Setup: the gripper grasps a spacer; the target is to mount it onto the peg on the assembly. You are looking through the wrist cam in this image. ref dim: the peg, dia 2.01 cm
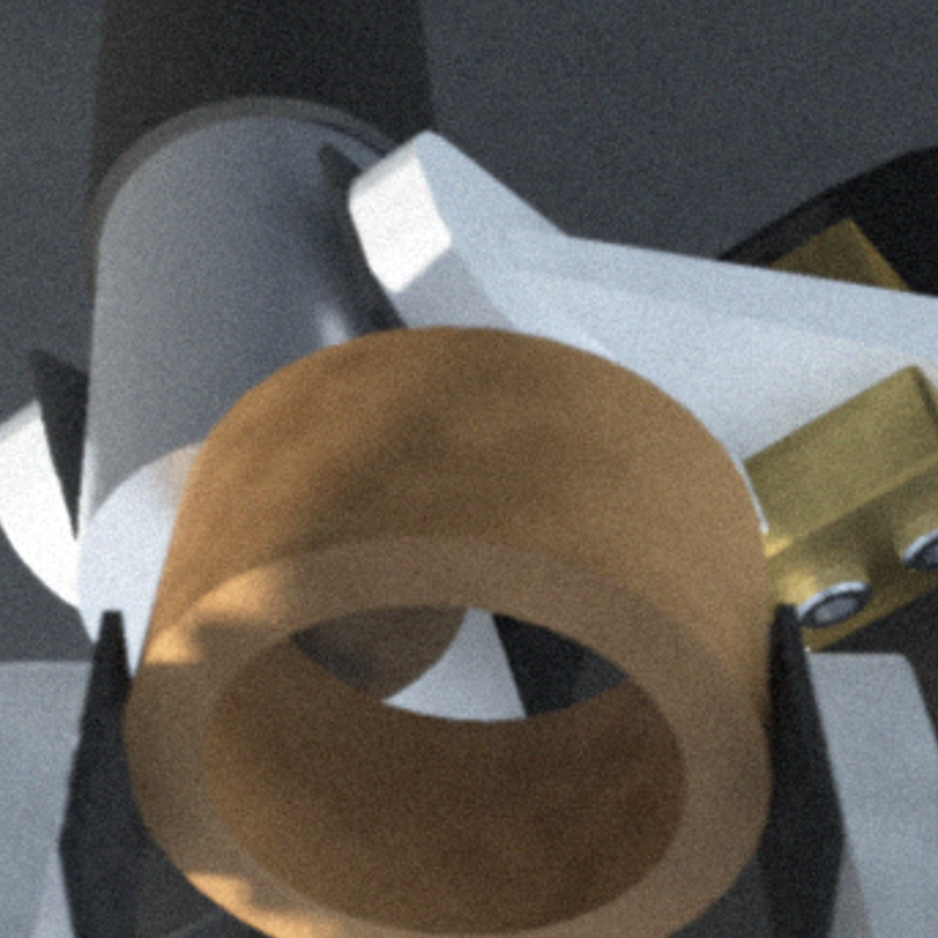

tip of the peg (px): (275, 588)
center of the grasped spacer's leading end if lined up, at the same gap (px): (276, 619)
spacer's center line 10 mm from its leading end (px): (452, 710)
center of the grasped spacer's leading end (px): (469, 566)
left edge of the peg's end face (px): (77, 601)

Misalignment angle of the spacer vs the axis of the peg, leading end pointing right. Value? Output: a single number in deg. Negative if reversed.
9

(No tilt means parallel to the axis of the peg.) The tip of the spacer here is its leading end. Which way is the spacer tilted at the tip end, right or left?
Right
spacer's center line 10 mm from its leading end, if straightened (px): (486, 710)
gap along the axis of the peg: 2.3 mm
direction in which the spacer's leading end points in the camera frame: [0.08, -0.72, 0.69]
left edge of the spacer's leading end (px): (180, 555)

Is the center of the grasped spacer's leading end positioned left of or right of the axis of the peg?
right

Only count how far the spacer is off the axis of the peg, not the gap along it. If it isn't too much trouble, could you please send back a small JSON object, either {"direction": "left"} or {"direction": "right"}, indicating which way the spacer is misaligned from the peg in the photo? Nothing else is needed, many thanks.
{"direction": "right"}
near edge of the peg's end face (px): (258, 431)
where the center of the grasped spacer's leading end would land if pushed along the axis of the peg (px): (465, 536)
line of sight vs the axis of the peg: 42 degrees

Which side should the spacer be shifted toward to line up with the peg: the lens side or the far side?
the far side

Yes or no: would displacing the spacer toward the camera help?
No
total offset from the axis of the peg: 10.1 mm
